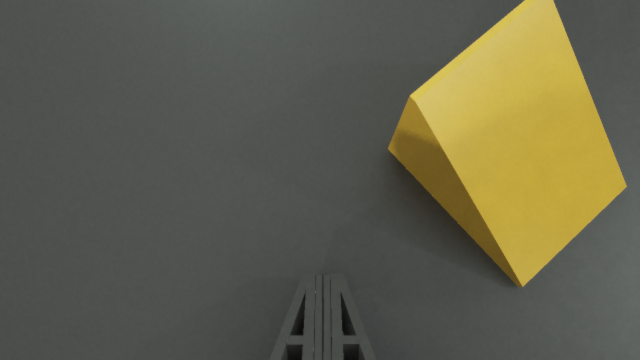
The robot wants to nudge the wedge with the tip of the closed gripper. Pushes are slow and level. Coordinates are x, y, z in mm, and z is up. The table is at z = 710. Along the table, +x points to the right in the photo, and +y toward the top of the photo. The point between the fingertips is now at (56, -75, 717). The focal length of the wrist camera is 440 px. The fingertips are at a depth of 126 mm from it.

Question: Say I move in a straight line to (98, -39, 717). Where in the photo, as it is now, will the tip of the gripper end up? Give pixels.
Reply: (460, 168)

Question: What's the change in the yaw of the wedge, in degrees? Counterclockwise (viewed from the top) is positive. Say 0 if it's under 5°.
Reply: 0
